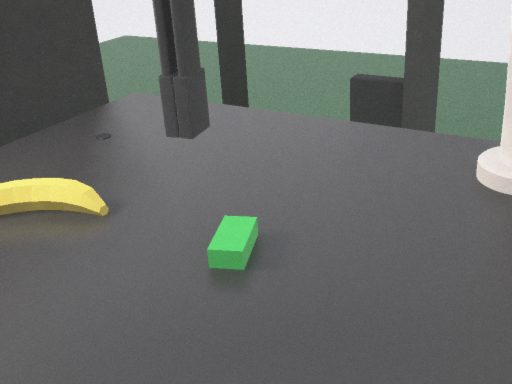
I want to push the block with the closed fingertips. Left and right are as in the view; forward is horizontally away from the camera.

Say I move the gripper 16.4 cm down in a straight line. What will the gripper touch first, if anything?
The table
